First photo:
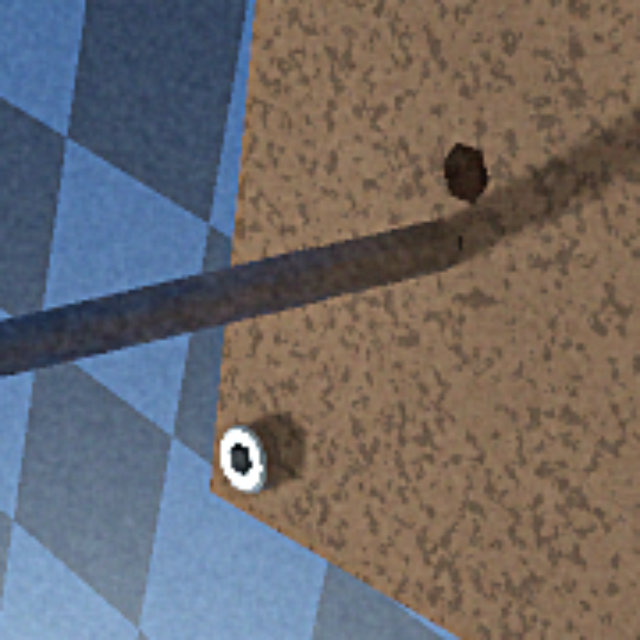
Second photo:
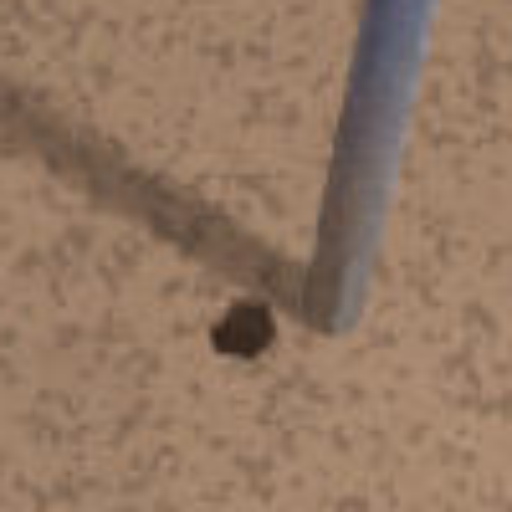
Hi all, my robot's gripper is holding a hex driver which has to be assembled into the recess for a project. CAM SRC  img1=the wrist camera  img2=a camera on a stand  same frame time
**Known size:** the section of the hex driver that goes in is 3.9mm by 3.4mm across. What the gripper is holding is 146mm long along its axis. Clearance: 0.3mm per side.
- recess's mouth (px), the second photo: (241, 327)
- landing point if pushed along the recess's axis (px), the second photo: (331, 313)
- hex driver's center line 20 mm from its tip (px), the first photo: (185, 305)
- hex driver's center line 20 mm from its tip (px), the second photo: (368, 144)
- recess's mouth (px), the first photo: (465, 173)
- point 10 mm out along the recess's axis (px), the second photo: (242, 241)
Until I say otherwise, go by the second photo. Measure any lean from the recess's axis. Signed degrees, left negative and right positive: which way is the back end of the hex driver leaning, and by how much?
+5°
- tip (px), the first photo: (445, 244)
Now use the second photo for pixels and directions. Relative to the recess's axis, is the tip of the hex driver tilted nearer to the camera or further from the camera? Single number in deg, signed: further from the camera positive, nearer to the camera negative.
+1
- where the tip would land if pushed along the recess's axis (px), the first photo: (449, 243)
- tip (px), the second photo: (332, 310)
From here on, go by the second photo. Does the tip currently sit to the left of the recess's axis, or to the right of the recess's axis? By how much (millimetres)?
5.3 mm right
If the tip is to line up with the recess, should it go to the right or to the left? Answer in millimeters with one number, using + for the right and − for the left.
-5.3
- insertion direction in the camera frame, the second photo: [0.01, 0.54, 0.84]
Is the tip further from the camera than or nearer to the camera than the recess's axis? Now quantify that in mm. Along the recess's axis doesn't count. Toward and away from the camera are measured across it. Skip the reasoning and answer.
1.1 mm further
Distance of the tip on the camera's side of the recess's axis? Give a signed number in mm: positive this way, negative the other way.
-1.1
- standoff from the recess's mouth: 0.3 mm
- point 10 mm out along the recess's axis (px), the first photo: (339, 195)
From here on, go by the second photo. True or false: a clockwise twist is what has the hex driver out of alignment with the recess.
True
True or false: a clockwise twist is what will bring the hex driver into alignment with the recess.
False
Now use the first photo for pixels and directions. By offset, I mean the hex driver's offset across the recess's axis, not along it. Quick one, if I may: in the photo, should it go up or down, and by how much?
Up, 4.7 mm
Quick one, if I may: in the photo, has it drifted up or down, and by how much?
Down, 4.7 mm
